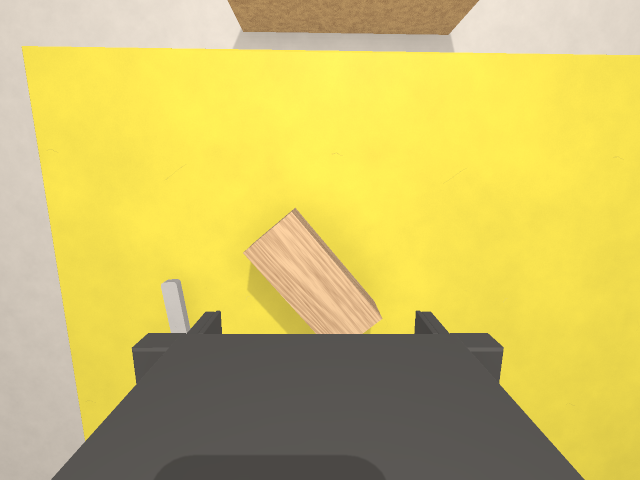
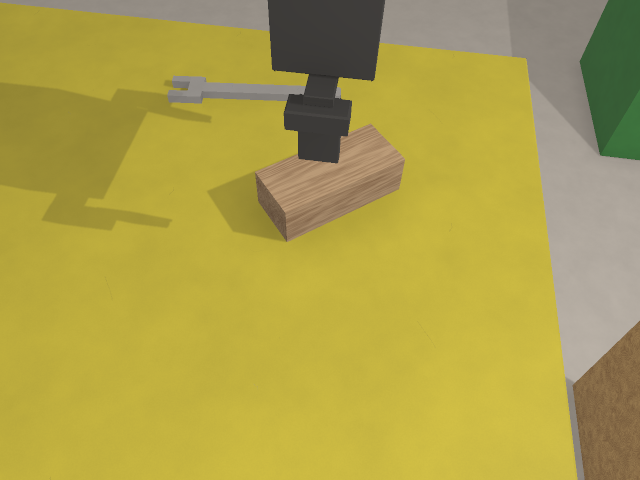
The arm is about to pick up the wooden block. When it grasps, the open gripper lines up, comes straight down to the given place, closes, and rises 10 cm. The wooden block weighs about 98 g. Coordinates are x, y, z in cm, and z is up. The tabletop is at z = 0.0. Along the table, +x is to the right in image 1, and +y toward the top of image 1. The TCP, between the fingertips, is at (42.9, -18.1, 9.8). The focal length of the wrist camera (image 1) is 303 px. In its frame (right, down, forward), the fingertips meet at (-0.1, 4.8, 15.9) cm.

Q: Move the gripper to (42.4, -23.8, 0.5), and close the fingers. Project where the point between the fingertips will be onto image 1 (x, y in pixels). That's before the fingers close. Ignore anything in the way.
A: (312, 339)

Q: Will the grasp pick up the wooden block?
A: No.

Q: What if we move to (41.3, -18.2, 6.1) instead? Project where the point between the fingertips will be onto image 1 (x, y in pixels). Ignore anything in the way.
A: (292, 304)

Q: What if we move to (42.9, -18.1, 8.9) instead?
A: (318, 323)
